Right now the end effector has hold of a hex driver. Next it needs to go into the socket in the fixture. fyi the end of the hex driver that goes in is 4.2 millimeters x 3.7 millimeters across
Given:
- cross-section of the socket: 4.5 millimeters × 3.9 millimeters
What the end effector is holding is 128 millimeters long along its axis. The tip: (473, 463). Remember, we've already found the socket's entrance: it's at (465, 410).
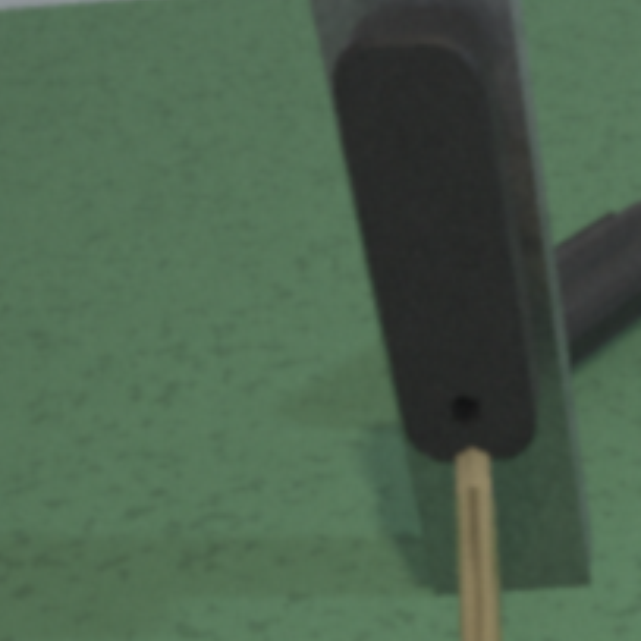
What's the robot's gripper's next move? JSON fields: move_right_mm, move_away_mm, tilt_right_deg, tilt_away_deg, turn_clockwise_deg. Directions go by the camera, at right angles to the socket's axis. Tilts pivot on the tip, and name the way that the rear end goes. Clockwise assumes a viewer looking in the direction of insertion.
{"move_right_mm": -2.0, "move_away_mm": 1.8, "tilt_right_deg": -5, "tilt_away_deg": 2, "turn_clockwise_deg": -3}
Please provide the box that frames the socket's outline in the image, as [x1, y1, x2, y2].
[448, 394, 481, 426]
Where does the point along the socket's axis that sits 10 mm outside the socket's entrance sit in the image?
(458, 447)
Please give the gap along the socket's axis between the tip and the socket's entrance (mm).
16.6
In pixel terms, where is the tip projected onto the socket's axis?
(453, 472)
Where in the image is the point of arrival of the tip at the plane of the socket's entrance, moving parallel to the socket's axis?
(483, 401)
